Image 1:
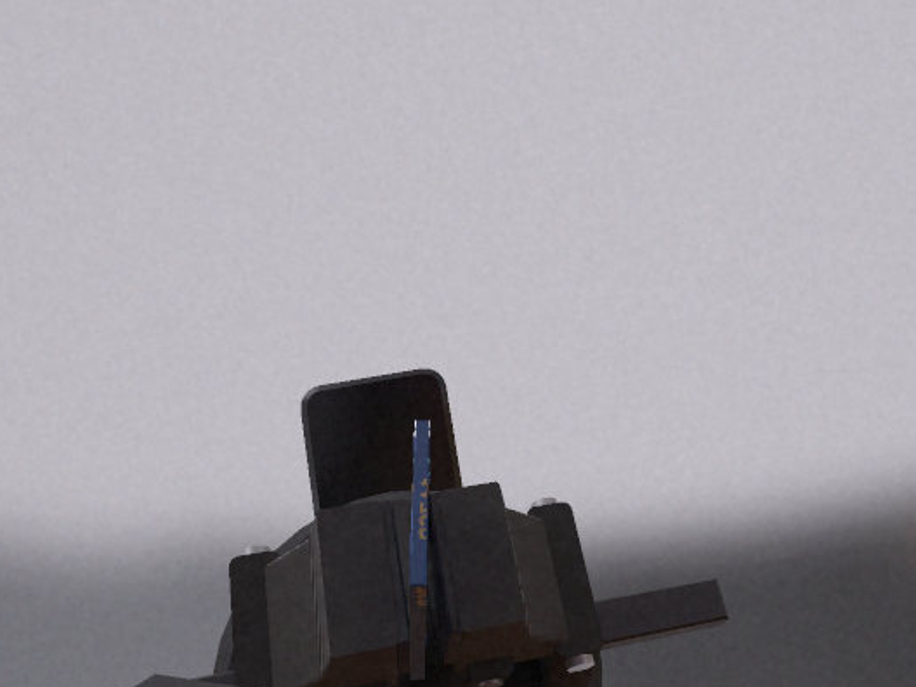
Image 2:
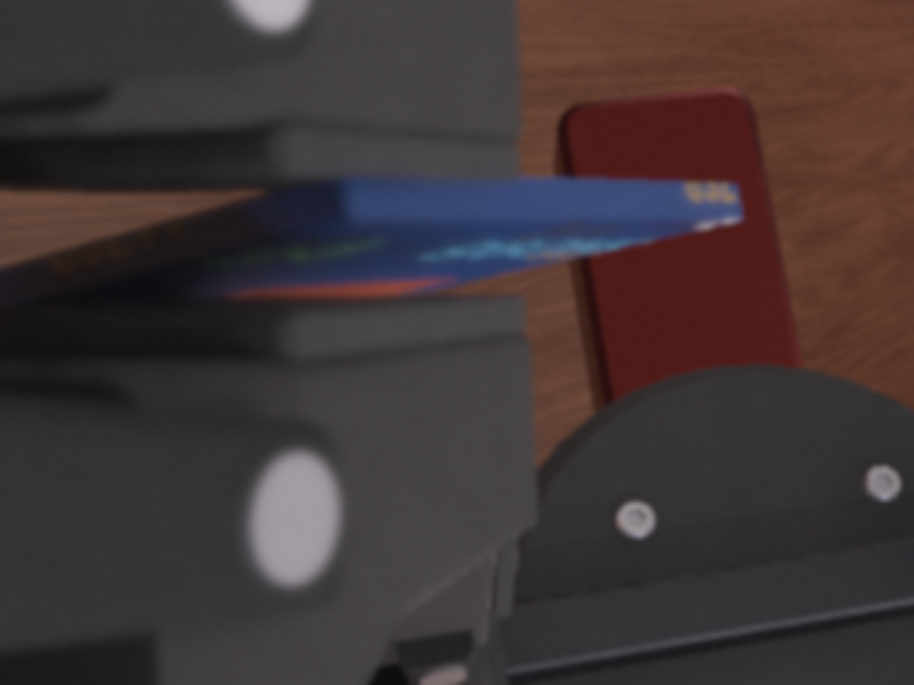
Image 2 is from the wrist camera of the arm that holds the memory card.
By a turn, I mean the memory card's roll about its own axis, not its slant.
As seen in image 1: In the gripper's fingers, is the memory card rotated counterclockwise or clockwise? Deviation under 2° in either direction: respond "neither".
Clockwise
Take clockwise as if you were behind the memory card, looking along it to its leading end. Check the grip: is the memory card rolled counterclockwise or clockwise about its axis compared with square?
Counterclockwise
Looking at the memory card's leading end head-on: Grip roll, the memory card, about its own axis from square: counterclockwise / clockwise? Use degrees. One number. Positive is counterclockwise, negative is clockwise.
-10
